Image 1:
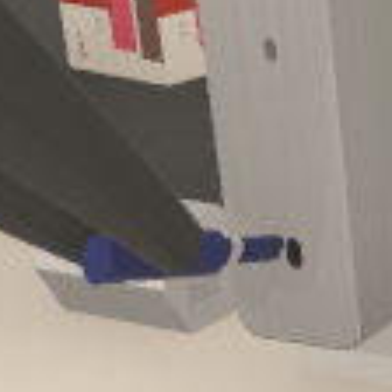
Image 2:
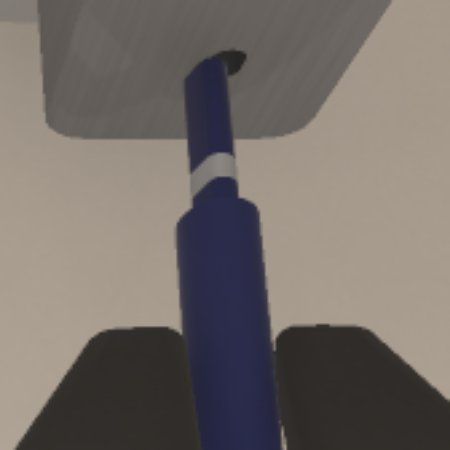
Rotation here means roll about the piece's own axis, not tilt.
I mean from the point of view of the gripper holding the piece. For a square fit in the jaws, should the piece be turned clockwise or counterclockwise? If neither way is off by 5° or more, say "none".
counterclockwise
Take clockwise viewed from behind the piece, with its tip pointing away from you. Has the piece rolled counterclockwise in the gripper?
no
